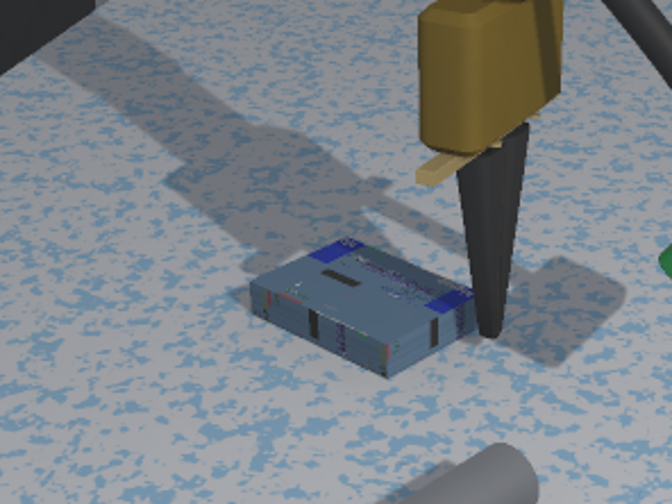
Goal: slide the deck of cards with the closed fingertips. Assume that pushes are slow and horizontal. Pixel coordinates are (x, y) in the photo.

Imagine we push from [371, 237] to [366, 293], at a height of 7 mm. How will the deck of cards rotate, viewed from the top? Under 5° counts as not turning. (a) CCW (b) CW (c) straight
a
